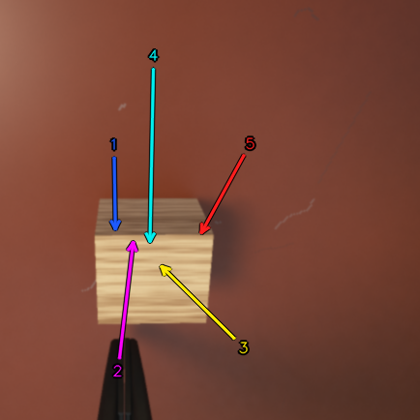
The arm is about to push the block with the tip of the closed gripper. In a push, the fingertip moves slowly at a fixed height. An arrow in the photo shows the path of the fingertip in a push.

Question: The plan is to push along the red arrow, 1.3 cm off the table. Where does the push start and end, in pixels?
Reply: From (243, 155) to (201, 232)

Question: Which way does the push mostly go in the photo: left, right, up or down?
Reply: down

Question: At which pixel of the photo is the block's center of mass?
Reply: (150, 257)

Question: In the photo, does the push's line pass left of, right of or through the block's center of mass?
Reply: Right of it

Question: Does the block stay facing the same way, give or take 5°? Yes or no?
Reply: No
